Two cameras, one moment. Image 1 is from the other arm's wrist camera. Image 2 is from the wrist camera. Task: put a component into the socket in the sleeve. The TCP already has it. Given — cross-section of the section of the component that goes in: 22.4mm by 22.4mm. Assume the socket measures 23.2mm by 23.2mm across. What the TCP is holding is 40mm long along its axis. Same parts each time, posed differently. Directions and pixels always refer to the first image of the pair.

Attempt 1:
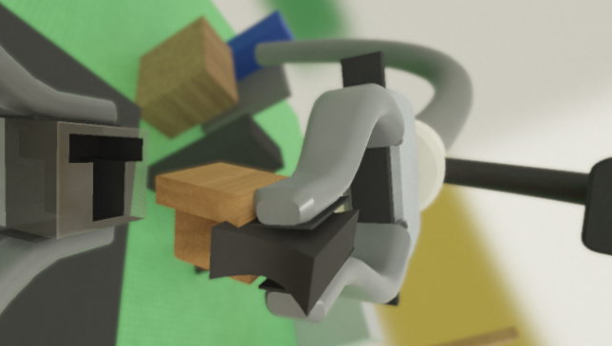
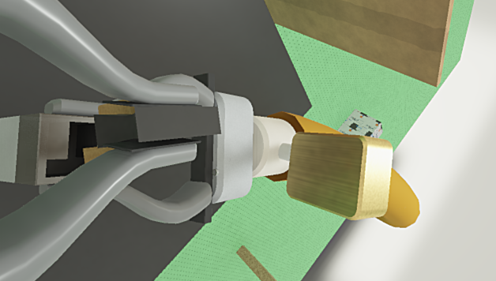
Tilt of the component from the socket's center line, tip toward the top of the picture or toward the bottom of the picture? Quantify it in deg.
up, 5.1°
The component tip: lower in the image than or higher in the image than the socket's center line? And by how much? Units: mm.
lower, 5 mm
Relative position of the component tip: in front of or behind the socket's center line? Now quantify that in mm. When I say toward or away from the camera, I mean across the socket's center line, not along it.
behind, 2 mm
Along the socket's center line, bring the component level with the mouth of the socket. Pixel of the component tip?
(112, 197)
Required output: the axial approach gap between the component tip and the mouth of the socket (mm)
26 mm

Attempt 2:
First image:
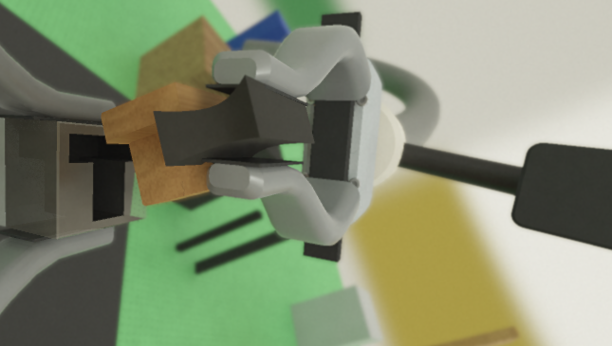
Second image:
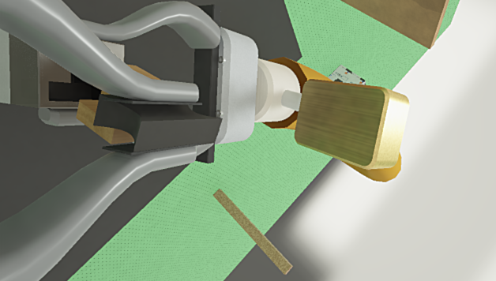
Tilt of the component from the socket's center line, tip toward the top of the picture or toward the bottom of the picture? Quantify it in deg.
down, 18.7°
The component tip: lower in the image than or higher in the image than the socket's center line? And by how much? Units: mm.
higher, 5 mm
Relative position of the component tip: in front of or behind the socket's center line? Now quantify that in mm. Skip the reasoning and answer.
in front, 3 mm
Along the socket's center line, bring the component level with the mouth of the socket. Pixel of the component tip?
(104, 157)
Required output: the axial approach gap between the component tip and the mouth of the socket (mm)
15 mm

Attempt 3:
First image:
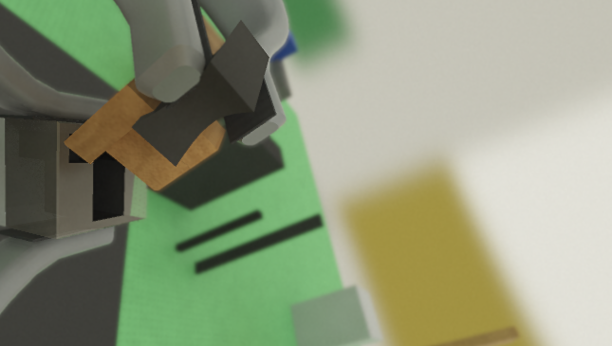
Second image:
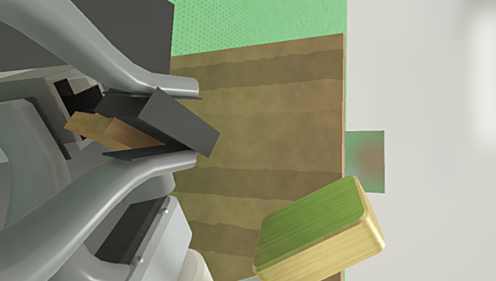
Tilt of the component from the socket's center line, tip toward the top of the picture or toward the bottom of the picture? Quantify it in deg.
down, 32.7°
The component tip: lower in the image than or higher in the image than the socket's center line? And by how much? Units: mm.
higher, 7 mm
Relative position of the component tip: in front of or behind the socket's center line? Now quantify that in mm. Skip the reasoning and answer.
in front, 5 mm
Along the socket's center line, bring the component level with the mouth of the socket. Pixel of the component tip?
(96, 149)
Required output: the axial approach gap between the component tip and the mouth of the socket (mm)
11 mm
